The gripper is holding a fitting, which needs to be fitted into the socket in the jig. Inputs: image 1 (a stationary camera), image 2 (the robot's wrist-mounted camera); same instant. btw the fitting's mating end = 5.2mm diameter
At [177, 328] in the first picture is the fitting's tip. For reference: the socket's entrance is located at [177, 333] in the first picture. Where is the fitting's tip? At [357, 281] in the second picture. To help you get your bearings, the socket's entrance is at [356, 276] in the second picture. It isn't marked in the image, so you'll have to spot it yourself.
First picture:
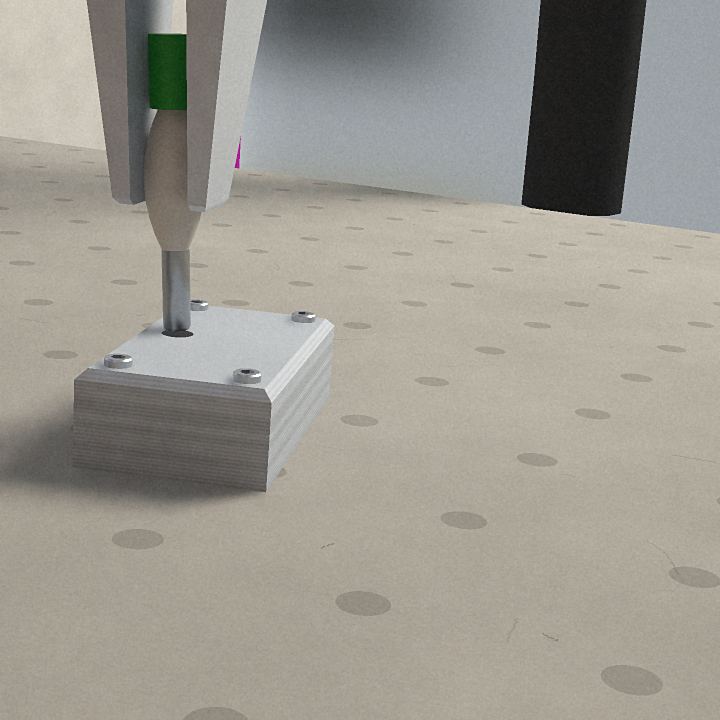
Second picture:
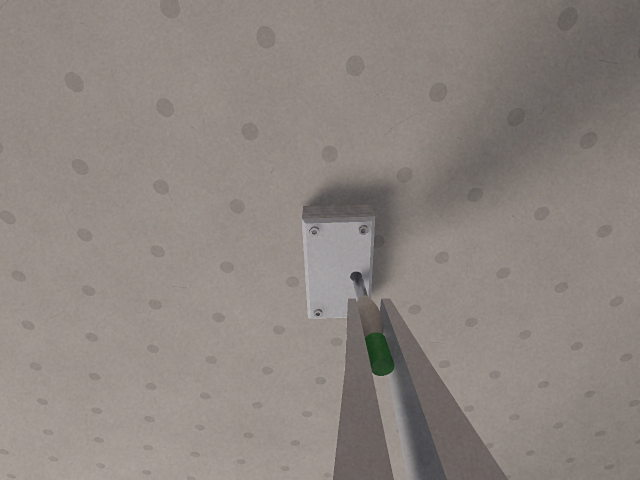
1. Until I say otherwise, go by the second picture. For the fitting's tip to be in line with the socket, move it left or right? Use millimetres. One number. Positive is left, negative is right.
0.5
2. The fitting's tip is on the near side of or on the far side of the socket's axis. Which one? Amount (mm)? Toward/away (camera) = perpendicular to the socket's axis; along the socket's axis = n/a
Far side, 2.9 mm
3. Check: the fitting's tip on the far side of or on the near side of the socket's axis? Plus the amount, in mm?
Far side, 2.9 mm
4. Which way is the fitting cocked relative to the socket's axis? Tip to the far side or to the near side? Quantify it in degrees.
Far side, 1°
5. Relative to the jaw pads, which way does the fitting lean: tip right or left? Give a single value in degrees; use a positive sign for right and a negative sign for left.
-3
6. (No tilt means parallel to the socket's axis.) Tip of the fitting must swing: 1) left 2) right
2
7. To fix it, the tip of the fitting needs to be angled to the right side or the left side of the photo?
It needs to be angled to the right side.
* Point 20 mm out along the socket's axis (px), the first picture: [182, 226]
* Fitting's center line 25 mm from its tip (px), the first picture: [174, 195]
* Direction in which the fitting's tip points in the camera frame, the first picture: [-0.02, 0.96, 0.27]
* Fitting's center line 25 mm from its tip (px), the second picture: [367, 314]
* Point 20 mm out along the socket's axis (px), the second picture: [360, 302]
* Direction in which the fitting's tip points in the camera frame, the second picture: [-0.05, -0.43, 0.90]
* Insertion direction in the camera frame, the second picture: [0.00, -0.46, 0.89]
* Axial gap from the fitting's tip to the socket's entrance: 0.3 mm
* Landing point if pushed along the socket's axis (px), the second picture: [357, 281]
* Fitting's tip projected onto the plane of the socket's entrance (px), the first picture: [177, 329]
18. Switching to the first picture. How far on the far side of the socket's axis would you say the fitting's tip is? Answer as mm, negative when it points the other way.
3.0
